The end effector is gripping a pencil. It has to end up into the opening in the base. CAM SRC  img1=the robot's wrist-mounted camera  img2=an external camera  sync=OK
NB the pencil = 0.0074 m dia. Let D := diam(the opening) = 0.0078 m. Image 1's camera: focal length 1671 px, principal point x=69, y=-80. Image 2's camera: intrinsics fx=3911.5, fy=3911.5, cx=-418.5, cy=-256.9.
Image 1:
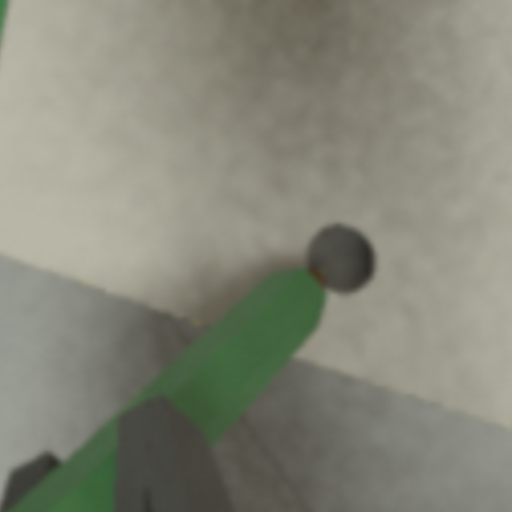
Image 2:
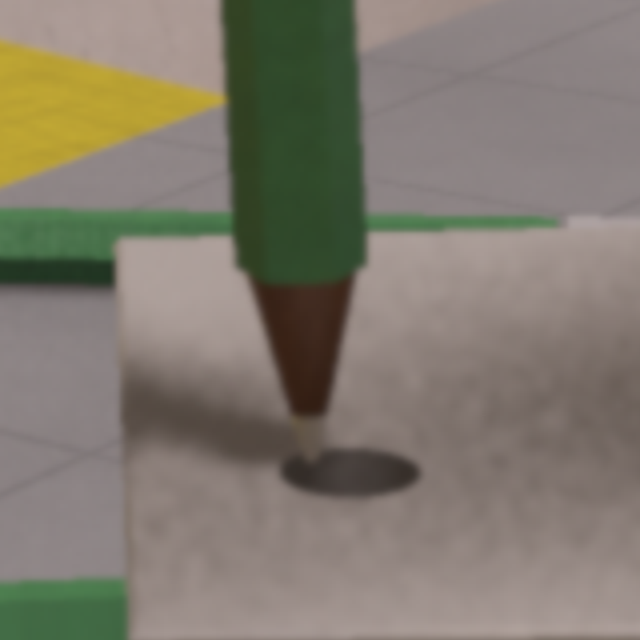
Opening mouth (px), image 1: x=341, y=259
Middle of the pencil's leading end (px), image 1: x=322, y=272
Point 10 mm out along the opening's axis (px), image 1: x=319, y=282
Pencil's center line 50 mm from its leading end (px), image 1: x=169, y=426
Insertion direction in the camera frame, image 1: [0.37, -0.05, 0.93]
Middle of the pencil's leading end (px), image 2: x=311, y=459
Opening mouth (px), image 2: x=350, y=472
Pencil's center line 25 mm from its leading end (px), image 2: x=288, y=26
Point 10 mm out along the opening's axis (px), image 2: x=344, y=300
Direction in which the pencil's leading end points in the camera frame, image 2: [0.08, 0.99, 0.15]
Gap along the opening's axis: 0.2 mm
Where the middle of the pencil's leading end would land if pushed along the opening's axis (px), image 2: x=311, y=462
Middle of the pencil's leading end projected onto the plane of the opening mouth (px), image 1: x=322, y=271

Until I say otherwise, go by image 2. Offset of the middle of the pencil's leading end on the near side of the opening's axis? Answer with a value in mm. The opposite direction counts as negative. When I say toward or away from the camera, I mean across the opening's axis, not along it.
-1.6

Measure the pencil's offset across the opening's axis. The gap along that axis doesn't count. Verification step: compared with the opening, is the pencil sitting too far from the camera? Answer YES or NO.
YES

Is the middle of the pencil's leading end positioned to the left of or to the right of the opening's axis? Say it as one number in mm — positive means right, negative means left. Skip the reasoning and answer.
-2.1

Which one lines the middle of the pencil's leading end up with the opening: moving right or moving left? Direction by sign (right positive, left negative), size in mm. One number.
2.1

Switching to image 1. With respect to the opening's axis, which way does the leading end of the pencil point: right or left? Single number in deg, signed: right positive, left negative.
1.2

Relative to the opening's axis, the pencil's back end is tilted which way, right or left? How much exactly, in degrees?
Left, 1.2 degrees
